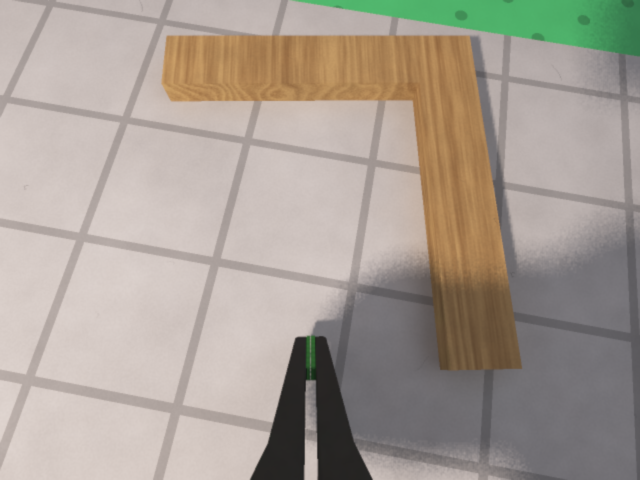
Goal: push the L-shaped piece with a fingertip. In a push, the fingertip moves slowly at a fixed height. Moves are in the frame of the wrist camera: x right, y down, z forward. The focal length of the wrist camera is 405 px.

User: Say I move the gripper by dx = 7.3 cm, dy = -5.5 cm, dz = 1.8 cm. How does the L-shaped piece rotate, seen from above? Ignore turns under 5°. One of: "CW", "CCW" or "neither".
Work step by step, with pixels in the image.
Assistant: The push goes from (310, 341) to (483, 200).
In the image, it goes mostly right.
The center of mass is at (381, 133).
The push's line passes below the center of mass.
Pushing right, below the center of mass, turns it counterclockwise.
Answer: CCW
